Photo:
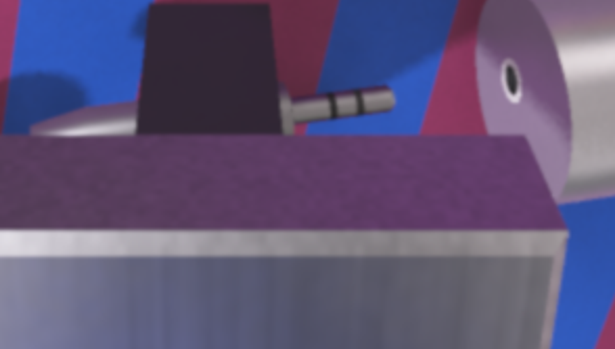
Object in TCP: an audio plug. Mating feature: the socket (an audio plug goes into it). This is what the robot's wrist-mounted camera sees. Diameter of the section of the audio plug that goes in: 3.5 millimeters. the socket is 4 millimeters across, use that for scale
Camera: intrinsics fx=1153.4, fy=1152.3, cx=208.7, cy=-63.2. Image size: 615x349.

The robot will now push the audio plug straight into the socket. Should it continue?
Yes. It's lined up and straight, so slide it straight in.
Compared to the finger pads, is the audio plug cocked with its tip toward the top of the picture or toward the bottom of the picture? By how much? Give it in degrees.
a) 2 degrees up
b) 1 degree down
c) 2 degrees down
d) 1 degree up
a
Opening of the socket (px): (511,80)
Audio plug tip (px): (391,97)
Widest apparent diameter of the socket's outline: 31 px
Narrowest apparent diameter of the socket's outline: 12 px
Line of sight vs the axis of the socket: 68 degrees
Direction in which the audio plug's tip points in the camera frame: [0.98, -0.11, 0.15]
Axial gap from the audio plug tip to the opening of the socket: 16 mm
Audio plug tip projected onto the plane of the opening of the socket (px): (512,81)
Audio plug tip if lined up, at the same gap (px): (391,96)
